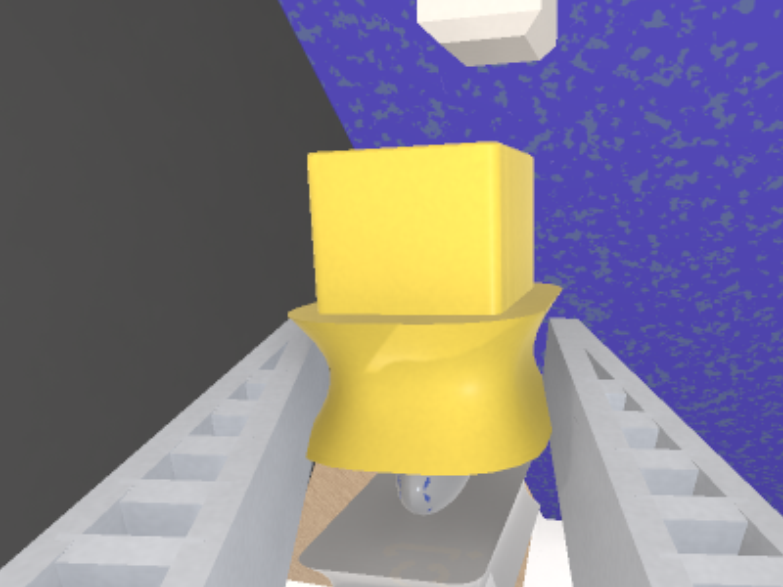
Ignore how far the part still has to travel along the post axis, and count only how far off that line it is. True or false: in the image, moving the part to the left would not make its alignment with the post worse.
False
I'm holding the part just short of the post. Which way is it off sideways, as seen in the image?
Left.
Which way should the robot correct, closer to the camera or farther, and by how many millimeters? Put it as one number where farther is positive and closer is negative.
+3.4 mm
